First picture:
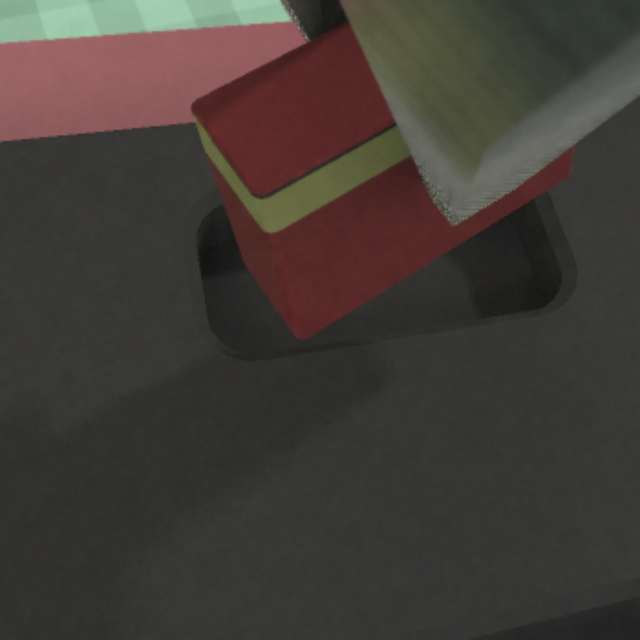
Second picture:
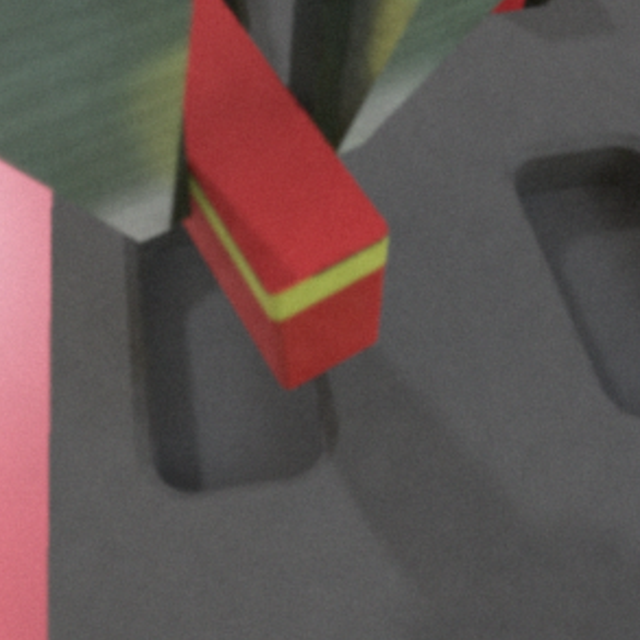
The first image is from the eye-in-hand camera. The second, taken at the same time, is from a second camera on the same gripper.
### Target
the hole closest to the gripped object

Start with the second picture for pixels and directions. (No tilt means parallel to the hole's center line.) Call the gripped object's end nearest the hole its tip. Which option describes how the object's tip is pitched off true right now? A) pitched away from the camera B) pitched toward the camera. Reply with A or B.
A
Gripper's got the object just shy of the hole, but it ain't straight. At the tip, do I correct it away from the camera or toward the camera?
Toward
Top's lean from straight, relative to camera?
10.6° toward the camera.
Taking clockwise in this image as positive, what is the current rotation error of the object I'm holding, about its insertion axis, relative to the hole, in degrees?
-20.3°
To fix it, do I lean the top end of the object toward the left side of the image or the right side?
Right side
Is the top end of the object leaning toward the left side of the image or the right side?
Left side
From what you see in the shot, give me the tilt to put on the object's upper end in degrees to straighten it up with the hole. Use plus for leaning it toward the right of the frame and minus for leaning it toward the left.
2.3°
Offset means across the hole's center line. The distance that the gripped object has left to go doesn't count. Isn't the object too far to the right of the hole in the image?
Yes
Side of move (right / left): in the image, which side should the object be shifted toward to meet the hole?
Left
